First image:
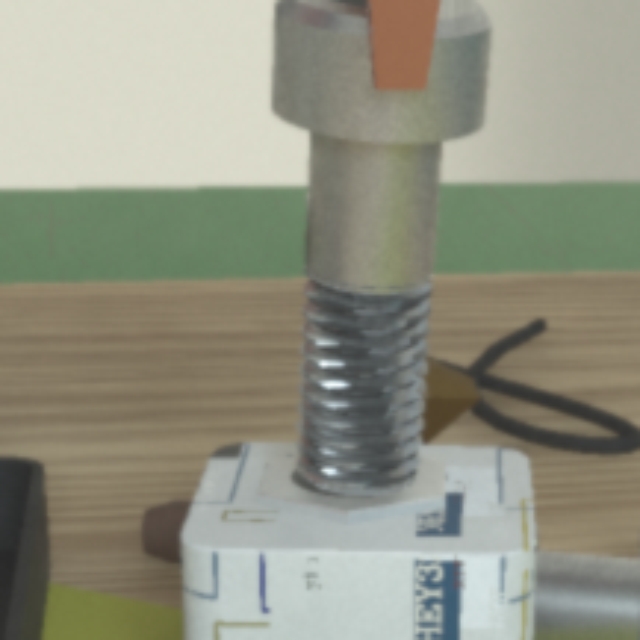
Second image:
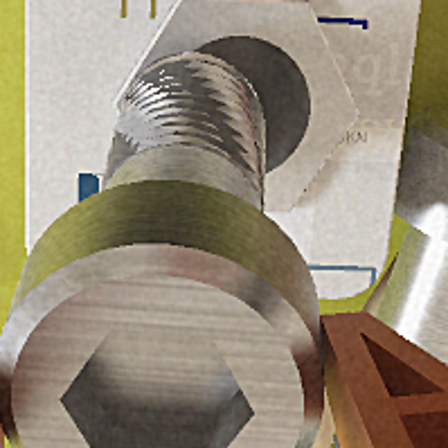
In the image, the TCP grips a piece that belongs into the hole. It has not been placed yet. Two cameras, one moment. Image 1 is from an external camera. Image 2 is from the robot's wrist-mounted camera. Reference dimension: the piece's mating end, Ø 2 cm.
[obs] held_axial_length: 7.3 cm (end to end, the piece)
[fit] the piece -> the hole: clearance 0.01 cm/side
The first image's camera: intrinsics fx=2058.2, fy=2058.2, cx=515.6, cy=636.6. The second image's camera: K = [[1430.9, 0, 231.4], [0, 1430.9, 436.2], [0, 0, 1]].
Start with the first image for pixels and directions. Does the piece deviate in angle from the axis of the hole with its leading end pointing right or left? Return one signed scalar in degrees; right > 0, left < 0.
-3
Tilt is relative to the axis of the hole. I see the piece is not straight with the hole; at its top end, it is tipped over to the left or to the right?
It is tipped to the right.
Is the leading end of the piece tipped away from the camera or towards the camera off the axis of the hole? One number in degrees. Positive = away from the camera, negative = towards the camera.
+6
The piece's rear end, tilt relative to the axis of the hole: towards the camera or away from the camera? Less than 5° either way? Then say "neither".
towards
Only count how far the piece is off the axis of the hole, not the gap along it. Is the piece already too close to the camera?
Yes
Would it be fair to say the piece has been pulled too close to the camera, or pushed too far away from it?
pulled
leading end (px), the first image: [357, 471]
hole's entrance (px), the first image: [353, 476]
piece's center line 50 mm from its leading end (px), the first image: [375, 161]
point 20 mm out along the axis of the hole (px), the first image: [353, 356]
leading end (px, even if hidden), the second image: [192, 121]
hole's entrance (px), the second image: [237, 109]
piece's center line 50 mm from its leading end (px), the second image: [171, 290]
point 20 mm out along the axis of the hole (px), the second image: [252, 157]
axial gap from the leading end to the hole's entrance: 3.0 mm
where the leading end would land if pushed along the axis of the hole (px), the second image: [190, 114]
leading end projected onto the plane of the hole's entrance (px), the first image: [357, 489]
